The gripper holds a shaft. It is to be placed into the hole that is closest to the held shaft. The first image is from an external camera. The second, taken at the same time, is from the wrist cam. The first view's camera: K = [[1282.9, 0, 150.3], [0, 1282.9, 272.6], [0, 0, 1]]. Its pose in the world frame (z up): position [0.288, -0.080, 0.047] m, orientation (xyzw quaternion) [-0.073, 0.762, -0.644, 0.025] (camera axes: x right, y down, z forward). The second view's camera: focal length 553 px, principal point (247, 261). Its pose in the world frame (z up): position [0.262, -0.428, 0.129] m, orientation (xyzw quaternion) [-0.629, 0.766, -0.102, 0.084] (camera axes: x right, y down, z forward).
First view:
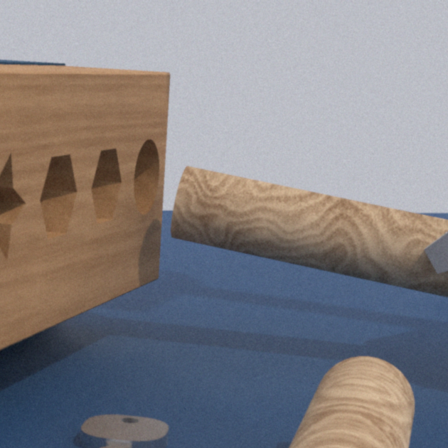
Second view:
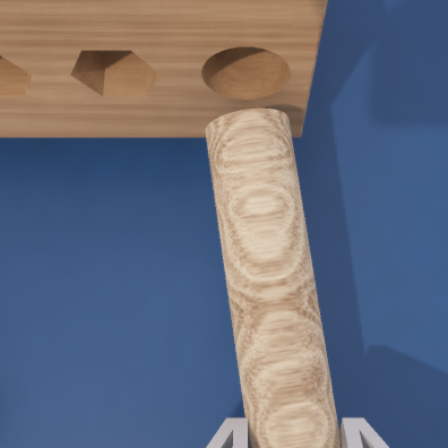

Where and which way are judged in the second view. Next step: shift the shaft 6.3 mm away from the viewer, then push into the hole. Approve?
No. That move goes the wrong way. Swing the shaft's back end 8 degrees to the left and 8 degrees toward the viewer, pivoting on its tip. Move the shaft 6.3 mm toward the viewer. Then guide it straight in.
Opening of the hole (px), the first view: (147, 176)
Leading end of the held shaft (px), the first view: (180, 201)
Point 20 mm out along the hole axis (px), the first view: (214, 182)
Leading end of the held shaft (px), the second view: (247, 126)
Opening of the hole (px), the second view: (246, 75)
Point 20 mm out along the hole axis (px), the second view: (245, 150)
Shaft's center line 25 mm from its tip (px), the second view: (261, 224)
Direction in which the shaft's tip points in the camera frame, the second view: [-0.14, -0.98, 0.13]
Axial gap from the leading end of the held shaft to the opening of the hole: 10.3 mm
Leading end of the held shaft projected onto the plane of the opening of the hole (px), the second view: (247, 89)
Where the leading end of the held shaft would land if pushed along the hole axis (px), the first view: (146, 198)
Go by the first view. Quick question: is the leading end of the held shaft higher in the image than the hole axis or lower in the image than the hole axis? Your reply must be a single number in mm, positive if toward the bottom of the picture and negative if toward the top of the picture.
6.2
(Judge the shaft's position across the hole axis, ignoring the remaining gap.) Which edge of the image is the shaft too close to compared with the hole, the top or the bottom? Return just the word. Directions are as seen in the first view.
bottom
